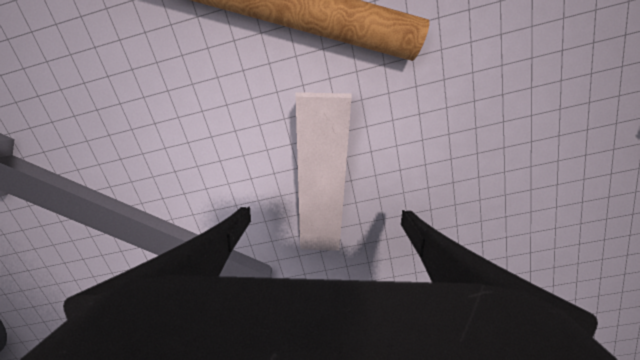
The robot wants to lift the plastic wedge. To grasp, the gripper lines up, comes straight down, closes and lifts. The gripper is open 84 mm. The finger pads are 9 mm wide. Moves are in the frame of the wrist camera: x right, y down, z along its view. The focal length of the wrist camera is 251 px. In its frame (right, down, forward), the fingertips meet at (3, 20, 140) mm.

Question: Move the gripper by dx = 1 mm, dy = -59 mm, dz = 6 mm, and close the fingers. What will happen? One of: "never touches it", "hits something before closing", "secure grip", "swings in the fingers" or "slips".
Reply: secure grip

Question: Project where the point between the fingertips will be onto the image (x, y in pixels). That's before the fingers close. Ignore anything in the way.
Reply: (326, 113)

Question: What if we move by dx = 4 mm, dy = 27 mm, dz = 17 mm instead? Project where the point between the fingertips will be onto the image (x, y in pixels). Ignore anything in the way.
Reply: (331, 255)

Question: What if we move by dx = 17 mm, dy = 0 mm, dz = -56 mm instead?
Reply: (380, 238)

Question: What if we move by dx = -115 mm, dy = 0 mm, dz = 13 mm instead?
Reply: (137, 212)

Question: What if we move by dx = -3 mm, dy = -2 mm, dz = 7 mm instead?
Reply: (320, 211)

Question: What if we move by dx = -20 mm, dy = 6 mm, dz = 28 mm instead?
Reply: (294, 218)
